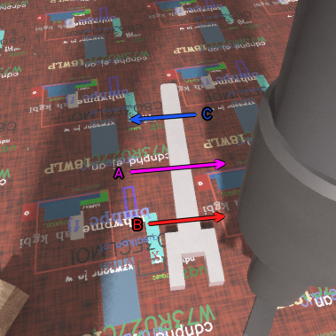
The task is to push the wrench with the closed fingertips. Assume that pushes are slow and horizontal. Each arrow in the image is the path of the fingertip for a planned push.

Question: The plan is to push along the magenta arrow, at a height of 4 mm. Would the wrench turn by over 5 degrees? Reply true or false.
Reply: true
